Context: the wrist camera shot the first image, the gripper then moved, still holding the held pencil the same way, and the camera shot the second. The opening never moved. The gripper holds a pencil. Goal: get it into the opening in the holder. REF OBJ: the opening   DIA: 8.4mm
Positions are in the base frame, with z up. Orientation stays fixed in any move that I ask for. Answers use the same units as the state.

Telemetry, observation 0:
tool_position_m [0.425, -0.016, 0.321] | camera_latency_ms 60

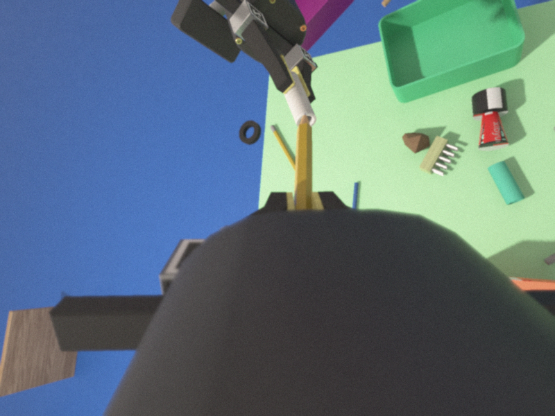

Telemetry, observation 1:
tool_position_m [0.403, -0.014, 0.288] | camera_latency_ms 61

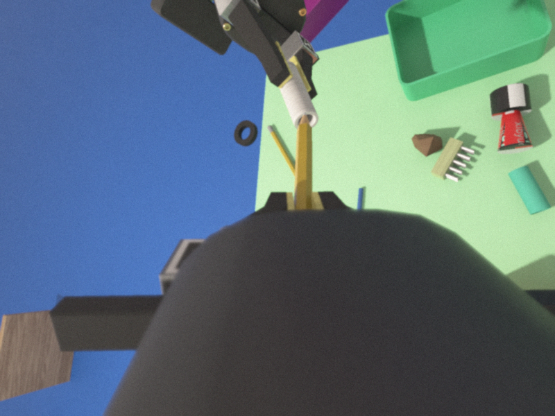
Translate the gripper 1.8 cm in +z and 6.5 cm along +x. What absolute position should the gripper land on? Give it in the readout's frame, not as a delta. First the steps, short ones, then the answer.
Now at [0.403, -0.014, 0.288]
Move by [0.065, 0.000, 0.018]
x: 0.403 + 0.065 = 0.468
y: -0.014 + 0.000 = -0.014
z: 0.288 + 0.018 = 0.306
So: [0.468, -0.014, 0.306]
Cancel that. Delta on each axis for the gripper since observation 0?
[-0.022, 0.002, -0.033]
